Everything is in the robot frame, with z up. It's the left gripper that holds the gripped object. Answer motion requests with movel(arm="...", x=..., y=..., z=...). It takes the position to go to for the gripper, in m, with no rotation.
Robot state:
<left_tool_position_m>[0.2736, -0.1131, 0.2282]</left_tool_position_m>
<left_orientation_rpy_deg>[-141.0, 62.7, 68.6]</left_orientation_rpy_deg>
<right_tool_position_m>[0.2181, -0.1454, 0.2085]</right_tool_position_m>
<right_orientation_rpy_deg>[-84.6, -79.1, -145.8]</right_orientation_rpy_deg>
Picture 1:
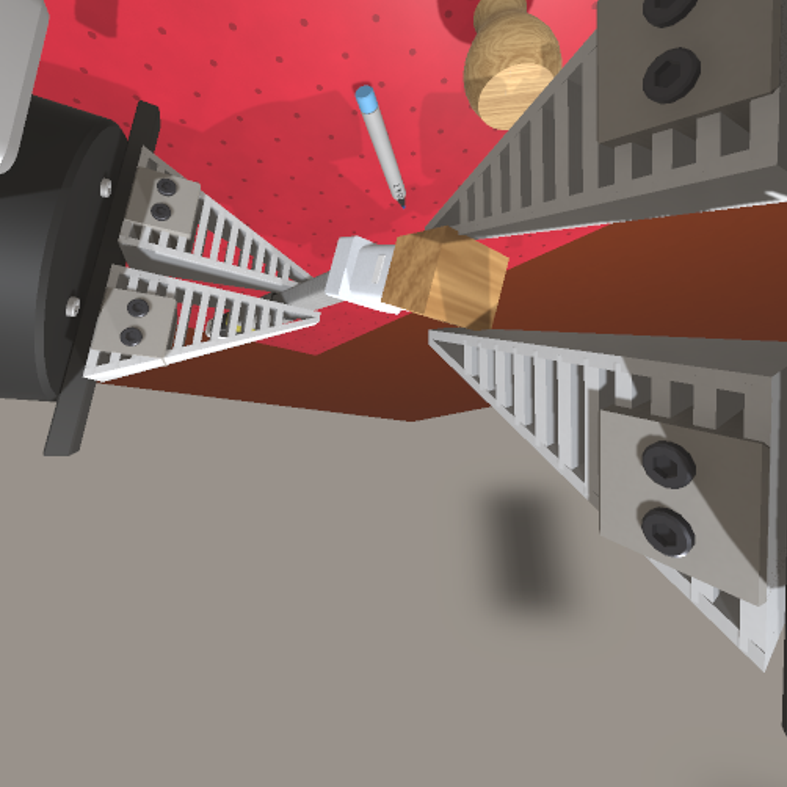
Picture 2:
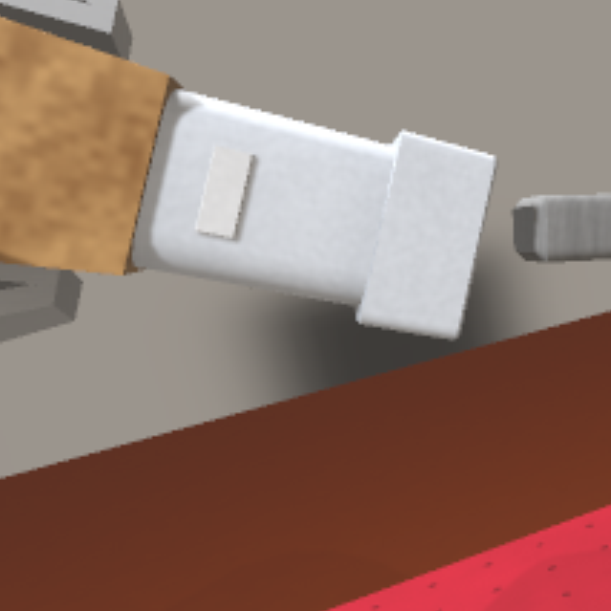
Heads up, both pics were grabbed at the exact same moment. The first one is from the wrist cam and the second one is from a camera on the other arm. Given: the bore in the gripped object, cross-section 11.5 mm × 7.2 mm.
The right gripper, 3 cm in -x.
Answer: movel(arm="right", x=0.1881, y=-0.1454, z=0.2085)
